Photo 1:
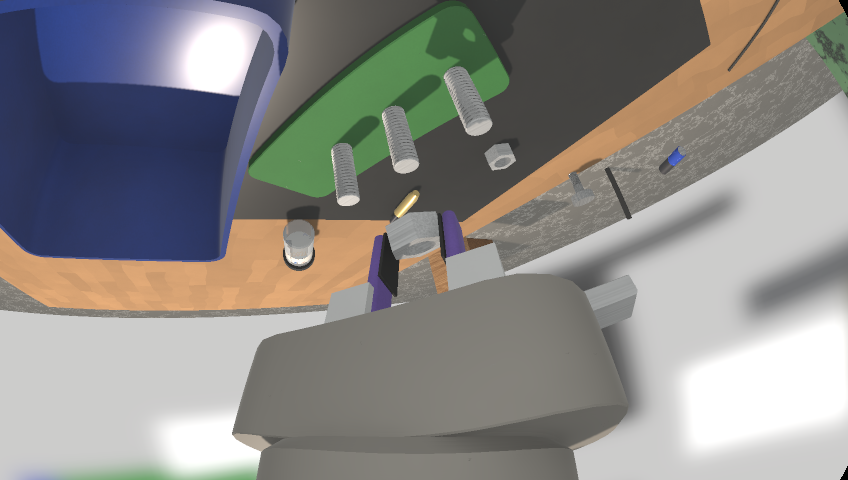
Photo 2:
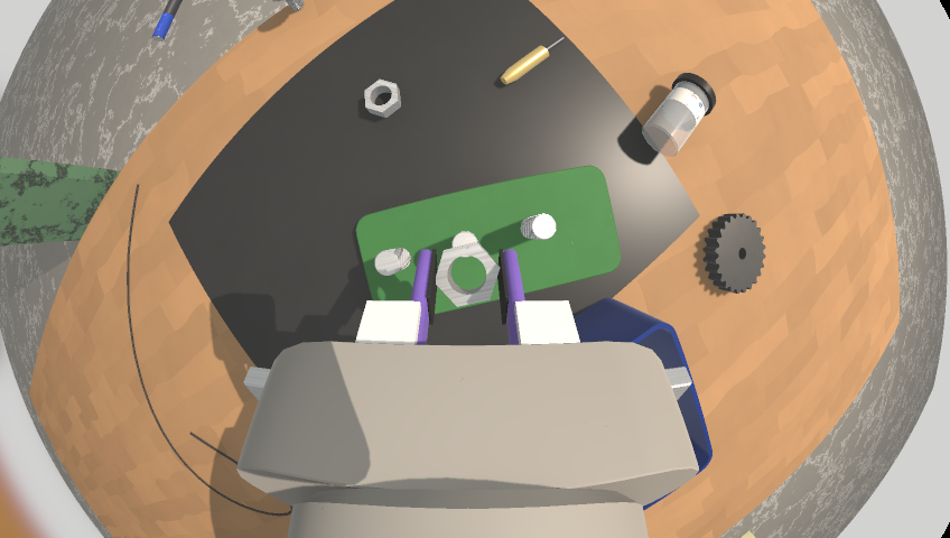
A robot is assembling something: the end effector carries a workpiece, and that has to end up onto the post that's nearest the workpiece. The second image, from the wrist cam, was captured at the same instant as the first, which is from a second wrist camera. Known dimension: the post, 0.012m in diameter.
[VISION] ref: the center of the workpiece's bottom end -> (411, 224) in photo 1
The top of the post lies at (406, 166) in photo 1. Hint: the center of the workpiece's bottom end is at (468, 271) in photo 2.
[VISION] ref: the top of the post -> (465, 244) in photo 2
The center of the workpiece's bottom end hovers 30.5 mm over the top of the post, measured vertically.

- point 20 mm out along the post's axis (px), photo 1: (417, 206)
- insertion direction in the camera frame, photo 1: [-0.23, -0.92, 0.31]
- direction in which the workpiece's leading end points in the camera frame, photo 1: [-0.29, -0.90, 0.32]
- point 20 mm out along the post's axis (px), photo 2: (464, 245)
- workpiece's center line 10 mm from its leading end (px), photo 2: (466, 275)
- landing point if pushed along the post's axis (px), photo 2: (468, 264)
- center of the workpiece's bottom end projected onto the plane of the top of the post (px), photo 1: (395, 158)

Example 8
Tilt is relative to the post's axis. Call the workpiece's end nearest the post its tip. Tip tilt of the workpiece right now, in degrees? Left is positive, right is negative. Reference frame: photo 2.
-4°

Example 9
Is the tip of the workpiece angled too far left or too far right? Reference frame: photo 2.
Too far right

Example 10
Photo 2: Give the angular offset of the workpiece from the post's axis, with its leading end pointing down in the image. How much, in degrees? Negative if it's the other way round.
0

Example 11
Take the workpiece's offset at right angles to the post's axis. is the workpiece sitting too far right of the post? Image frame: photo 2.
yes

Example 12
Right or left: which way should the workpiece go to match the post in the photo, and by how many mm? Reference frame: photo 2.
Left, 1.6 mm

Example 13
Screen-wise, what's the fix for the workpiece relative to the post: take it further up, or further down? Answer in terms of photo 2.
Take it further up on the screen.

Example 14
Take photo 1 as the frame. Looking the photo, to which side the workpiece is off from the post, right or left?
Left

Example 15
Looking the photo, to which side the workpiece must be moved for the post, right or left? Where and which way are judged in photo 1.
Right
